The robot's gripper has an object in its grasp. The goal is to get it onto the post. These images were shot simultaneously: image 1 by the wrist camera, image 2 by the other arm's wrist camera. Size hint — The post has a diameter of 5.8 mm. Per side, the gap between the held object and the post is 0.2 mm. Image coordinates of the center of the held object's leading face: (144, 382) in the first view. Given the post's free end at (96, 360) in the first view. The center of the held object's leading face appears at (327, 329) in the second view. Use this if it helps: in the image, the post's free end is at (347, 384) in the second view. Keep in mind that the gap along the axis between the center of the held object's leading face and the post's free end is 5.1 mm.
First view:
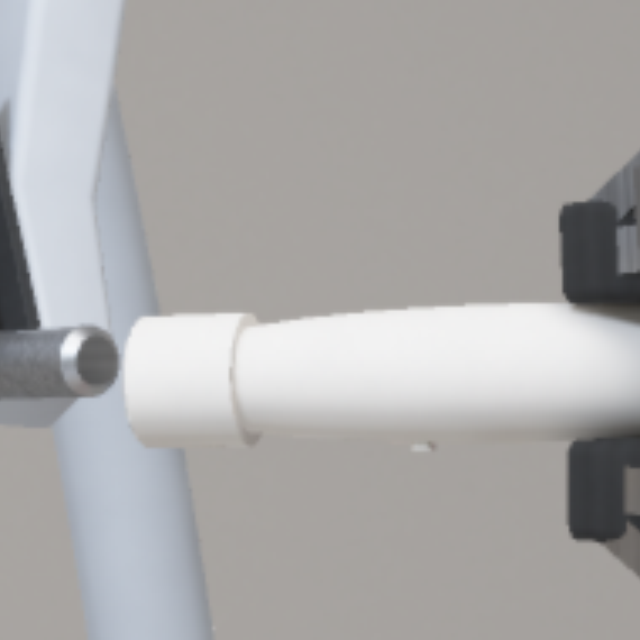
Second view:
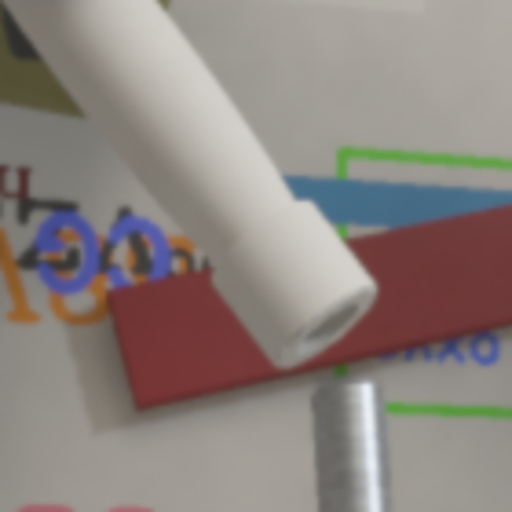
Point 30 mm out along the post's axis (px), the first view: (350, 348)
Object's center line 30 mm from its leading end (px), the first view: (529, 372)
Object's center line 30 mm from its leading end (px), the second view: (103, 35)
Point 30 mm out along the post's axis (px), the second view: (322, 23)
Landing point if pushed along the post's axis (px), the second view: (331, 391)
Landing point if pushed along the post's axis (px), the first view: (107, 383)

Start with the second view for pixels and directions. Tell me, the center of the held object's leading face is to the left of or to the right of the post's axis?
Left

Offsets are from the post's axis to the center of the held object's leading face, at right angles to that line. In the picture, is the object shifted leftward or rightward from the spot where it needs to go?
It's shifted leftward.

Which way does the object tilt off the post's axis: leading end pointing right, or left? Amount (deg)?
Right, 33 degrees

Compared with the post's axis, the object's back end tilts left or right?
Left

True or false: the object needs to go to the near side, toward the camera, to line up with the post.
True

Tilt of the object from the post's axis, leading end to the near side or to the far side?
Far side

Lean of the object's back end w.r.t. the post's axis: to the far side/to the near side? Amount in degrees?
Near side, 4 degrees

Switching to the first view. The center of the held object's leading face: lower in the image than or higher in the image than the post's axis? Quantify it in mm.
Lower, 2 mm
